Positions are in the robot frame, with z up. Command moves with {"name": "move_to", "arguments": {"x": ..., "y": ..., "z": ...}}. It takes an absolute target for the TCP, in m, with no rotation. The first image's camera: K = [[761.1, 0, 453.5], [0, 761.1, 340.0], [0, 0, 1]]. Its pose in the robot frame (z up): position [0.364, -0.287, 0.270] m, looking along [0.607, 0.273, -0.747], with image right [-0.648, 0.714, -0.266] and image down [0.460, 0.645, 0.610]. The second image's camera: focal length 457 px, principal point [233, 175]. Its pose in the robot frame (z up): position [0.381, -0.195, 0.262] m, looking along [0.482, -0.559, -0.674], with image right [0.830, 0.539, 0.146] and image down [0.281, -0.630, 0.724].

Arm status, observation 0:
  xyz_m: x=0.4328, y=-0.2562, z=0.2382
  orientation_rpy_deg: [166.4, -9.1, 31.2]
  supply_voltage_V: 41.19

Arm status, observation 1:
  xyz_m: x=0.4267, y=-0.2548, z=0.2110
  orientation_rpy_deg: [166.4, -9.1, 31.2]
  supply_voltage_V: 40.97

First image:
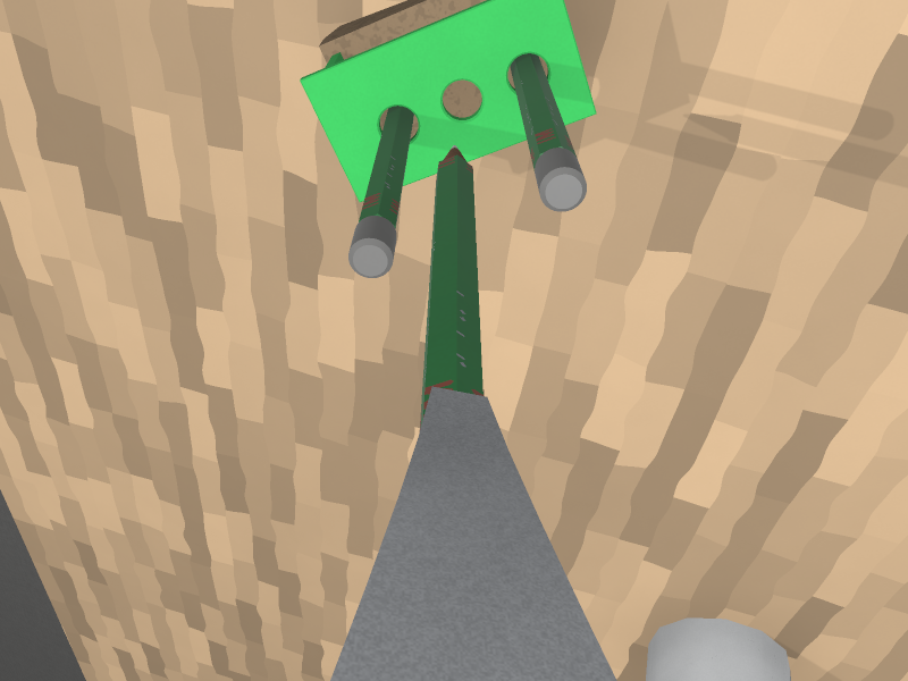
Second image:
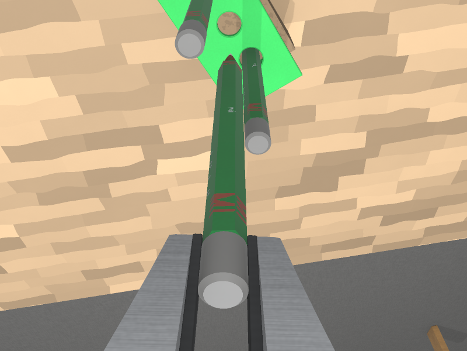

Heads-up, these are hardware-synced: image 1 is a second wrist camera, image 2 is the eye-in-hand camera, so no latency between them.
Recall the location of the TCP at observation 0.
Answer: x=0.4328, y=-0.2562, z=0.2382
